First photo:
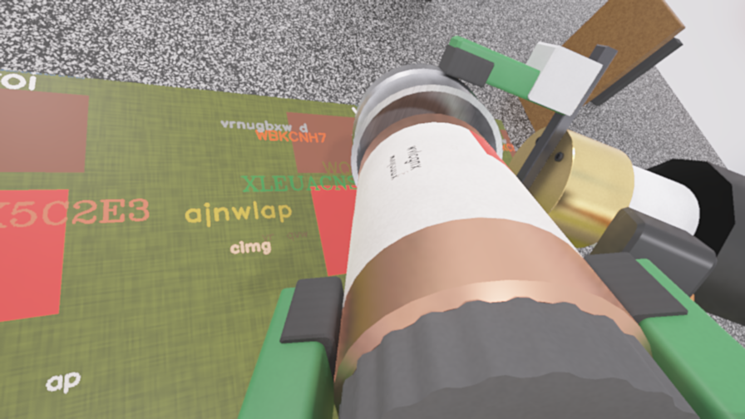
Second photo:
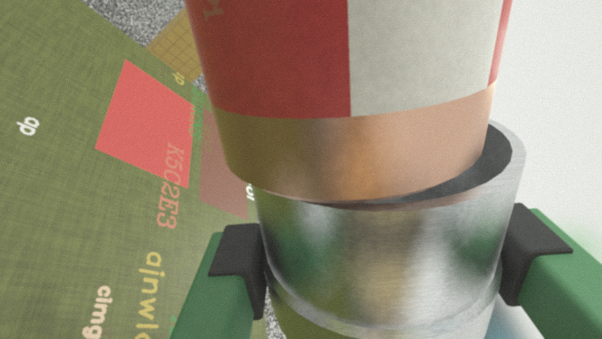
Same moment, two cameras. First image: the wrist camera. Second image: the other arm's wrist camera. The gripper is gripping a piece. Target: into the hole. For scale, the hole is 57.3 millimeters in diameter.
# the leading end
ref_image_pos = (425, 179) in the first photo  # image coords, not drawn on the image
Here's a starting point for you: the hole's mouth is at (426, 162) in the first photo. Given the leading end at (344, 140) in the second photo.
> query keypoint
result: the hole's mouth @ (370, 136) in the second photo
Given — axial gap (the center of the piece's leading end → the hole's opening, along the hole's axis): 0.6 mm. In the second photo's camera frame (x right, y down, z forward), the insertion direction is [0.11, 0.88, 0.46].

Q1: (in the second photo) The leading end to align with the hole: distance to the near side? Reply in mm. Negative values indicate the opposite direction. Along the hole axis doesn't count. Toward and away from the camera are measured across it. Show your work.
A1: The second photo: leading end at (344, 140), hole at (370, 136)
The first photo: leading end at (425, 179), hole at (426, 162)
Let g be the gap along the axis, d the offset away from the second photo's camera, and s the offset to the right in the second photo
s ≈ -6.1 mm
In the second photo it looks -0.9 mm out along the axis: 0.93 g + 0.37 d + 0.02 s = -0.9
In the first photo it looks 6.4 mm out along the axis: 0.39 g - 0.69 d - 0.61 s = 6.4
Solving: g = 0.6 mm, d = -3.6 mm
So: -3.6
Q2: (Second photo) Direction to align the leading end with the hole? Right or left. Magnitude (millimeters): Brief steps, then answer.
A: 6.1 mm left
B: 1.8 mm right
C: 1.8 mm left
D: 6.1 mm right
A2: Leading end at (344, 140), hole at (370, 136)
Gap along the axis ≈ 0.6 mm
Pushed straight in, it lands at (345, 143)
Its miss has a component of 25.8 px left
Scale that way ≈ 4.22 px/mm
Offset = 25.8 / 4.22 = 6.1 mm
So: D
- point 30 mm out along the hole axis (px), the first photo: (436, 195)
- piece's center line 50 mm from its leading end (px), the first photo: (444, 248)
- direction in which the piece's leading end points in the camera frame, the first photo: [0.01, -0.48, 0.87]
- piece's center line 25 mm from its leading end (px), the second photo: (340, 23)
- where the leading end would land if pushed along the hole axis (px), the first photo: (425, 178)
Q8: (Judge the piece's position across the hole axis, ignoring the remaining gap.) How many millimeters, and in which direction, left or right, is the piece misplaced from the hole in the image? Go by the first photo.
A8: 2.1 mm, left
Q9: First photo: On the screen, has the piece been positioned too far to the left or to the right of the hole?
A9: It has been positioned too far to the left.
